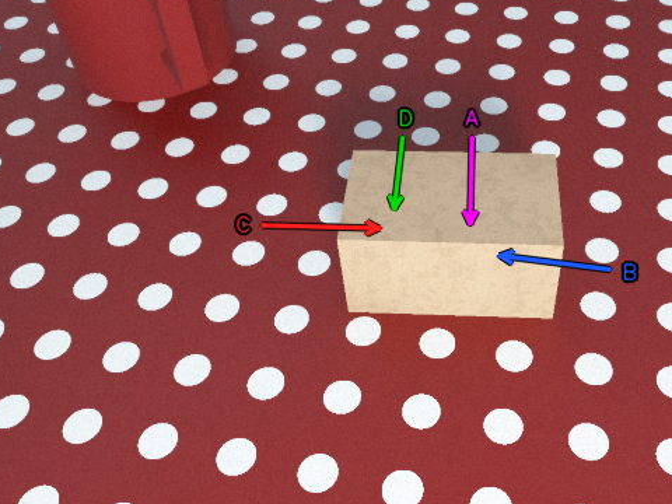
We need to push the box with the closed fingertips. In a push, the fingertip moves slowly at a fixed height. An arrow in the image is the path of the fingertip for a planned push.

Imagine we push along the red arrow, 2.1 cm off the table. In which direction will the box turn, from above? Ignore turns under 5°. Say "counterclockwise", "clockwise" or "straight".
straight
